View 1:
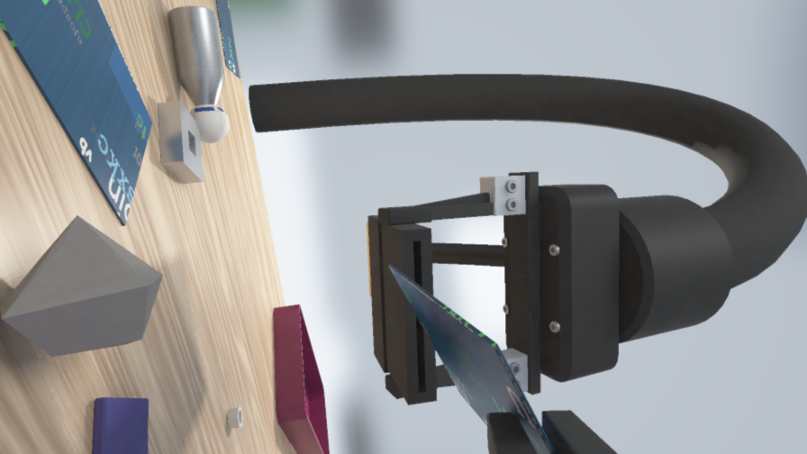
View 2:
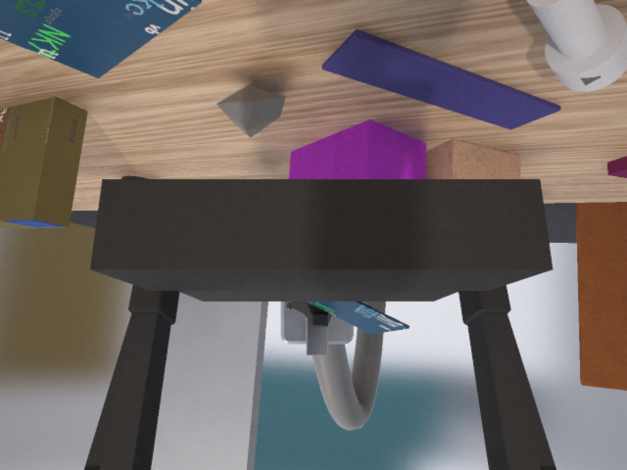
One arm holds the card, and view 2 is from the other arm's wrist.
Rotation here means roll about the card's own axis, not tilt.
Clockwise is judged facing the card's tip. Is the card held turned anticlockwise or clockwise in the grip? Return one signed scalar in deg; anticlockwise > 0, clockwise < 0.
-27

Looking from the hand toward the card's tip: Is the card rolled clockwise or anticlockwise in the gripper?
anticlockwise

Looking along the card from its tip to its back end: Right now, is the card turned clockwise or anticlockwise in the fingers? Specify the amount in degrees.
27° clockwise

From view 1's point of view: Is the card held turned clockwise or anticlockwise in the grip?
anticlockwise

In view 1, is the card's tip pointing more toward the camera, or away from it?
away
